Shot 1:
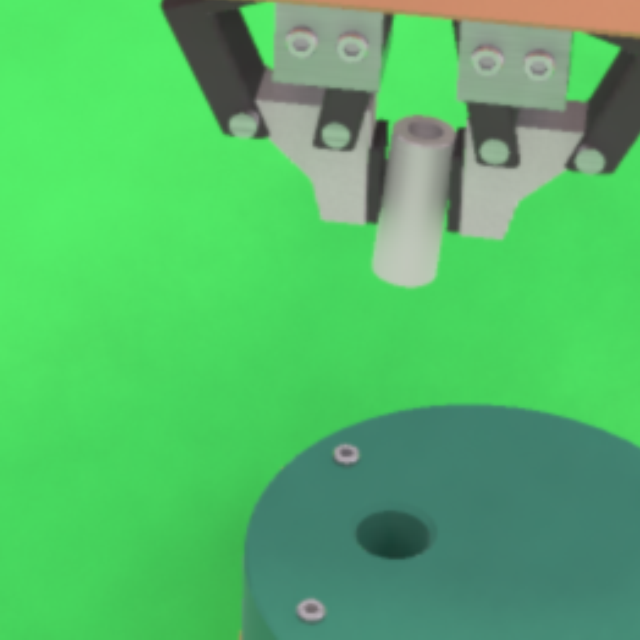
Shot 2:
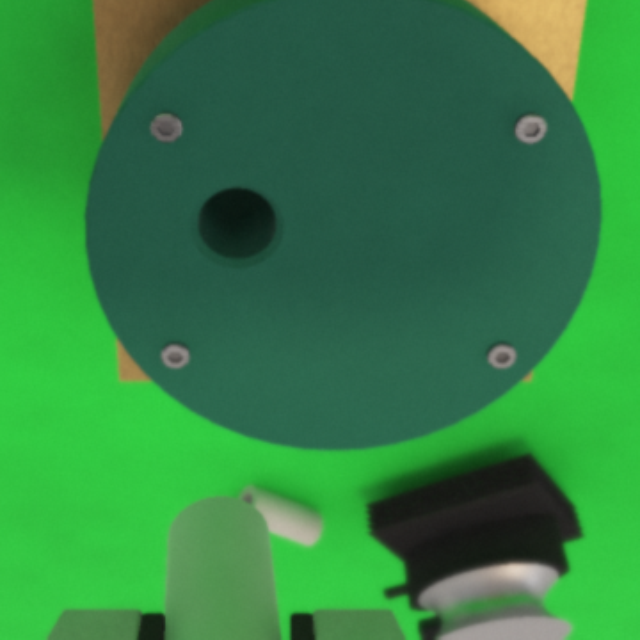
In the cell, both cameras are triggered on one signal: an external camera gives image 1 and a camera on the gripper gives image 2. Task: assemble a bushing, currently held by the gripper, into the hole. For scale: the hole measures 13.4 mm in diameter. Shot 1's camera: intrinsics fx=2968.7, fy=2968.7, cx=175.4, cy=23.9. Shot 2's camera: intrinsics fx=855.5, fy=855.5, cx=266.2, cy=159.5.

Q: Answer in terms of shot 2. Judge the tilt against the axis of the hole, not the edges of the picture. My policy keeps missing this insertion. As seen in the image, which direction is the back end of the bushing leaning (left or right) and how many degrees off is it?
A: Right, 3.8 degrees
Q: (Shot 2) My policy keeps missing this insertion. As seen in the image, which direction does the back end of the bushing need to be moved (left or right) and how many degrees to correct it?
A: Left, 3.8 degrees
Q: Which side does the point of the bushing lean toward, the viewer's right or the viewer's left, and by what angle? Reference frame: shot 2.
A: The viewer's left, 3.8°
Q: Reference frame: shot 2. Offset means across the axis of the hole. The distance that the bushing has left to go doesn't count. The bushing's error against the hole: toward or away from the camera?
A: Away
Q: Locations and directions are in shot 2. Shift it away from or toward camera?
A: Toward
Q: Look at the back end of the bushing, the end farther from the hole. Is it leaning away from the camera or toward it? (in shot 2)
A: Toward it
